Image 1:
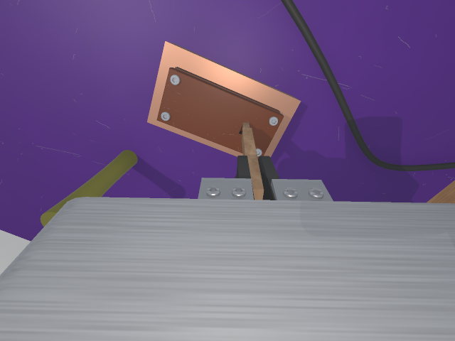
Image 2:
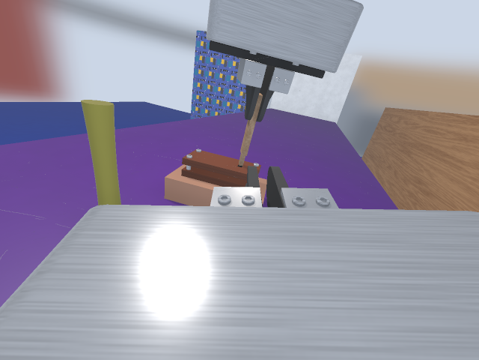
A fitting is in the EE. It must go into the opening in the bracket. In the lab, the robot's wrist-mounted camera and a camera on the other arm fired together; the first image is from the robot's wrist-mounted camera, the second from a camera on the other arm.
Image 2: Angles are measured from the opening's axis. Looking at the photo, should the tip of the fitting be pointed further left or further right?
It should be pointed further right.
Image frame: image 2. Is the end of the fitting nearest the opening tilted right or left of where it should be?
left
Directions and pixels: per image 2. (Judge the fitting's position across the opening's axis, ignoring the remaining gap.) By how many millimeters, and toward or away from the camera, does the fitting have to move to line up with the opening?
3.3 mm toward the camera.
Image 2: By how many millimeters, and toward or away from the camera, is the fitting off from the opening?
3.3 mm away from the camera.
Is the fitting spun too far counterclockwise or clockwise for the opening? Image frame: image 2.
Counterclockwise
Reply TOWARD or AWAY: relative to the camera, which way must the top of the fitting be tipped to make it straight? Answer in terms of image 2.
AWAY
